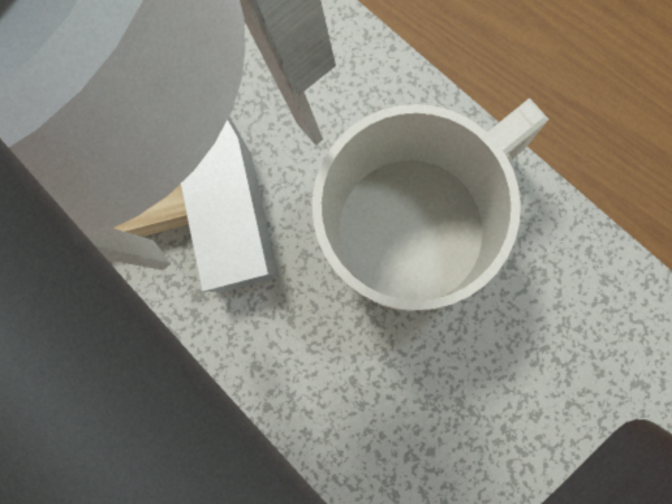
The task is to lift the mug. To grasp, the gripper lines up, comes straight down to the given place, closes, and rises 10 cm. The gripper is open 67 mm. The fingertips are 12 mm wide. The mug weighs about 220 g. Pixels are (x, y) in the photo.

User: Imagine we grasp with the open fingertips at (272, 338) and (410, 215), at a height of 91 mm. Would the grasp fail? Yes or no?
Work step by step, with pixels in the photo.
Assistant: Way in: clear.
Between the pads: nothing. They close 5 mm short of it.
Answer: Yes
